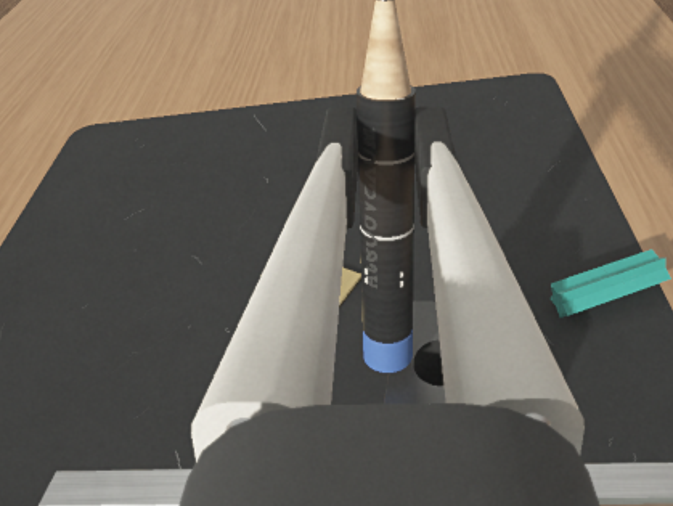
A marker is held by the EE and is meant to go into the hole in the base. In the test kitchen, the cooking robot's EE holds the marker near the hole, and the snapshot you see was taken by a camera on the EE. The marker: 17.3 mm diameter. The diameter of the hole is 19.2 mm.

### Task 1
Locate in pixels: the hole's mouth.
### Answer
(440, 362)
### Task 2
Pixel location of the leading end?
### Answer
(388, 356)
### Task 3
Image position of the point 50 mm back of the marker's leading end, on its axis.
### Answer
(387, 236)
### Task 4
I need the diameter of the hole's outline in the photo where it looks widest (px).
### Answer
54 px
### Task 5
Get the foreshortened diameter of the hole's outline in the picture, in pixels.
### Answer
46 px
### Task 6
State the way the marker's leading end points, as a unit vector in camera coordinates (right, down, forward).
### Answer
[0.00, 0.91, 0.41]
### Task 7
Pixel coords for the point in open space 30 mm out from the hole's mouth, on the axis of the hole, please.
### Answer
(434, 305)
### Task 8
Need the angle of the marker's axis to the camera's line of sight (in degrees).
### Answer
47°
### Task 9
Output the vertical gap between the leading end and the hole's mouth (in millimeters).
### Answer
4.2 mm
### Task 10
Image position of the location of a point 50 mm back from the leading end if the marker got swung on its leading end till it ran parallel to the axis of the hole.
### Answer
(370, 255)
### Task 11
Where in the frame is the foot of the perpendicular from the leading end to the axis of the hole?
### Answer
(439, 354)
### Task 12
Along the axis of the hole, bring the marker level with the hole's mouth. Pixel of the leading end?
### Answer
(389, 364)
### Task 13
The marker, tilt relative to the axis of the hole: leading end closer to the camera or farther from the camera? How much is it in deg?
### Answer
Closer, 10°
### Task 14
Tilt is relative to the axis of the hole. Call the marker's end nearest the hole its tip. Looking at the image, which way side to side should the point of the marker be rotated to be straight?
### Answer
Right
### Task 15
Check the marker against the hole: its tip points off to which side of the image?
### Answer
Left
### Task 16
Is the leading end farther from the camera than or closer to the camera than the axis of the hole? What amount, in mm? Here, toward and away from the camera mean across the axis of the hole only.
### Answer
Farther, 2.1 mm
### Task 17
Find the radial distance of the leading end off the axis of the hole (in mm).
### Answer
18.1 mm
